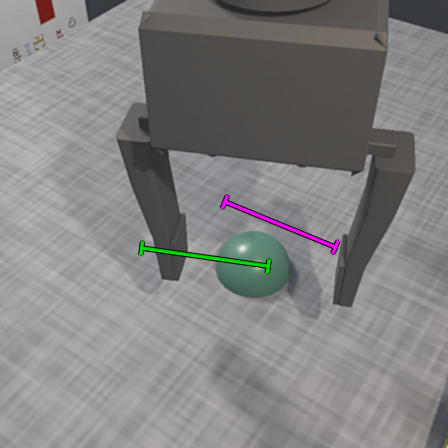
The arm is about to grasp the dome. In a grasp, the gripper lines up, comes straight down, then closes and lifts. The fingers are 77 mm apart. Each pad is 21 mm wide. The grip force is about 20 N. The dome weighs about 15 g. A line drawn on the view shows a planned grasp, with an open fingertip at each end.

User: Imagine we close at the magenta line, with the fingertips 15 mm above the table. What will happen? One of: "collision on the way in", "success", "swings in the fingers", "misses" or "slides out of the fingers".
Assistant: misses
